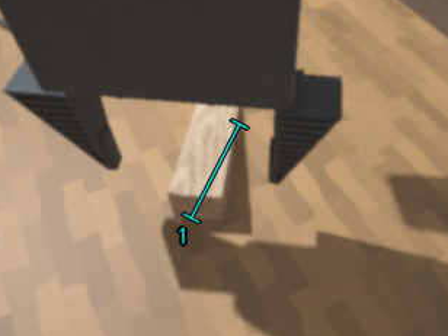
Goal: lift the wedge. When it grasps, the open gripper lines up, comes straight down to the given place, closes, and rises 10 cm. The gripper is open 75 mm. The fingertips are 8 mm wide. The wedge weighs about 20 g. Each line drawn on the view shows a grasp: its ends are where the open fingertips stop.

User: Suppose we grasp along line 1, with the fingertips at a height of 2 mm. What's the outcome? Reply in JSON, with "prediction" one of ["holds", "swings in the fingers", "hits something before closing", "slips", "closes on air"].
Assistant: {"prediction": "hits something before closing"}
